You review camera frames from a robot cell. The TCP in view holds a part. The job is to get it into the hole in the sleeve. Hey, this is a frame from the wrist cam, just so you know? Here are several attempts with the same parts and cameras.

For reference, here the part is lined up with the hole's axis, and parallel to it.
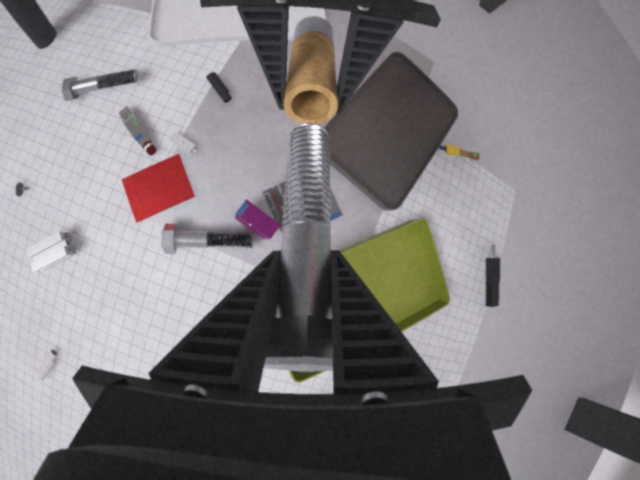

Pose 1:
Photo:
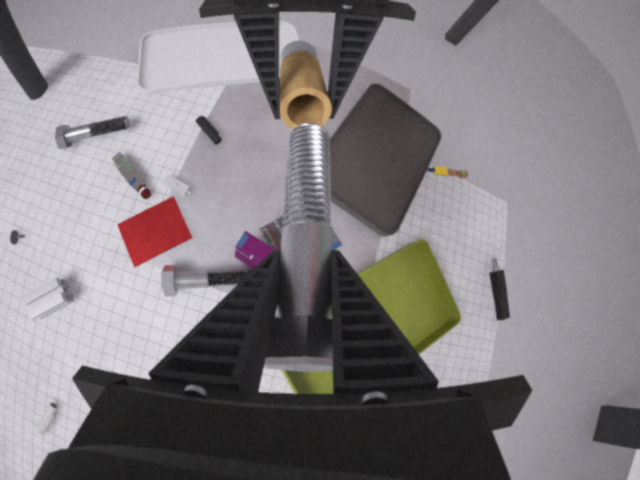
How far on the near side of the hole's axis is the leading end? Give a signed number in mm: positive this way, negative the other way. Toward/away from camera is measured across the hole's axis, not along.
1.8

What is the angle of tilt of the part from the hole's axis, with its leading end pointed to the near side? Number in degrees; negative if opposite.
10

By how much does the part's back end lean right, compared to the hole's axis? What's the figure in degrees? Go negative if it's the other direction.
-7
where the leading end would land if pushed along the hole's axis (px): (305, 107)
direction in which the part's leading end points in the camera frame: [0.00, -0.89, 0.46]

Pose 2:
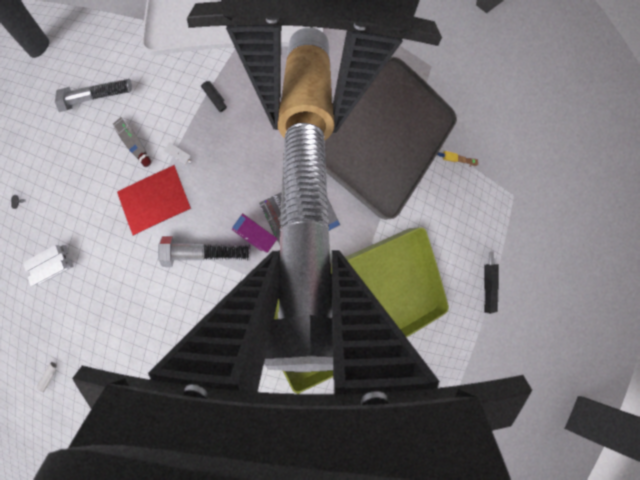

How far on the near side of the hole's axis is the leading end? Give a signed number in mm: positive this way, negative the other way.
3.7

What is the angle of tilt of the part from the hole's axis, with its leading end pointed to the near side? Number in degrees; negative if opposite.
0

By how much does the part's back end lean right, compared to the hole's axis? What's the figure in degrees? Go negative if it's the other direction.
1
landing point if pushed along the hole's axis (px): (304, 121)
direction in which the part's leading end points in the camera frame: [-0.03, -0.89, 0.46]

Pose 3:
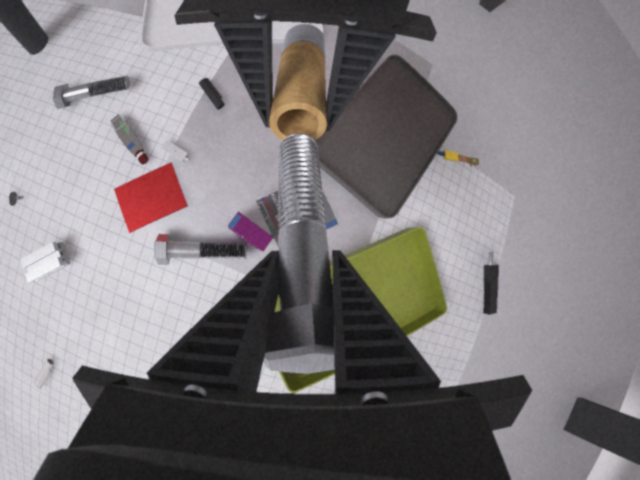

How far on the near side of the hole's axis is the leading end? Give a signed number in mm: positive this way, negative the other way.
-7.1

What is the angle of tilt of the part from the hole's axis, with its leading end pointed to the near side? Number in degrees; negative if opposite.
-7

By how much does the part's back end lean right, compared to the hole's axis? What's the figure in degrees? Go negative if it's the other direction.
4
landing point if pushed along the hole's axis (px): (299, 134)
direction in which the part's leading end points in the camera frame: [-0.08, -0.82, 0.56]

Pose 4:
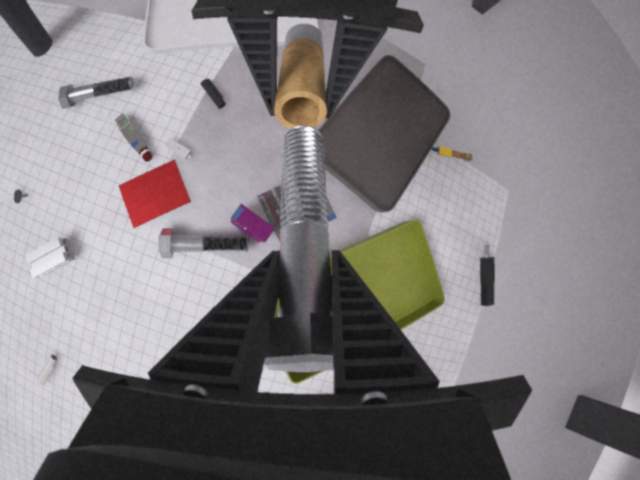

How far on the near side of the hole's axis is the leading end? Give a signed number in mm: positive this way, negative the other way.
4.3

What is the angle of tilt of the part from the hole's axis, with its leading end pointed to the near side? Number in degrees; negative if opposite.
-1

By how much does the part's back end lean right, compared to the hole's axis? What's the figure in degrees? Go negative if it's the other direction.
1
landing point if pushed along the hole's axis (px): (304, 105)
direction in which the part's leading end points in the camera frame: [-0.04, -0.87, 0.48]
